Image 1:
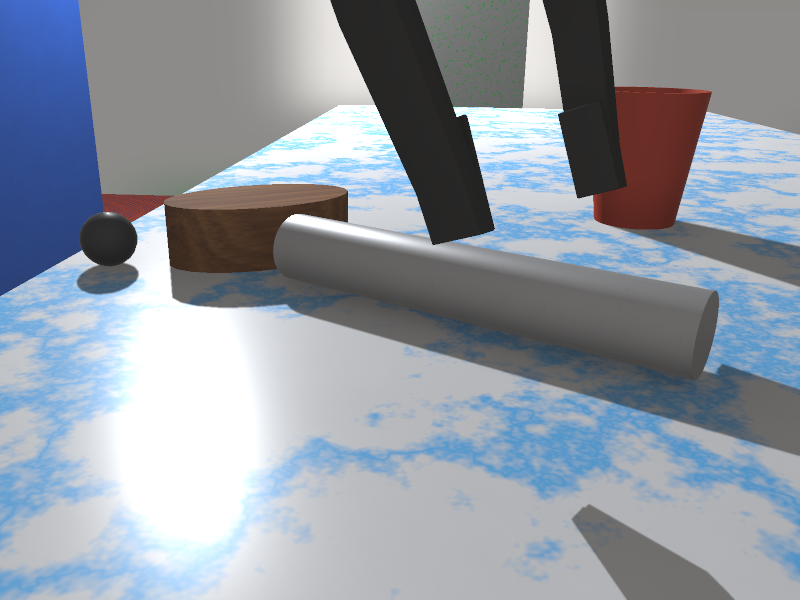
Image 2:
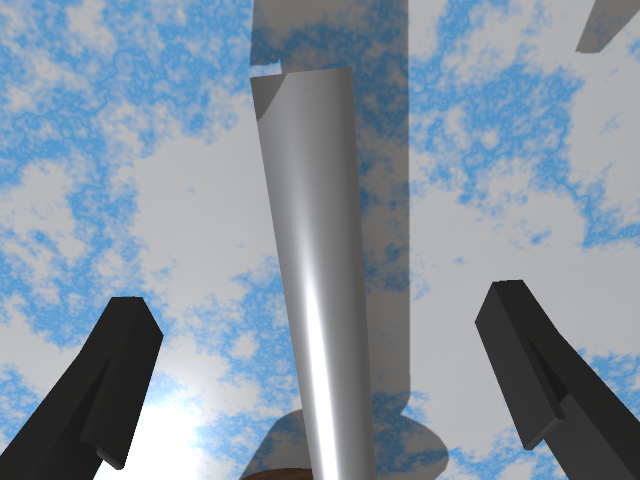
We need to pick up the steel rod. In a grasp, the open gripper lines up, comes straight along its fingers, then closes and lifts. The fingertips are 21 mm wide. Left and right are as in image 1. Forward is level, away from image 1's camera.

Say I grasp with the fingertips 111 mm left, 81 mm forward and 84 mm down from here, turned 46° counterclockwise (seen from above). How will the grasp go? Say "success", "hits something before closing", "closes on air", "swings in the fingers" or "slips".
hits something before closing
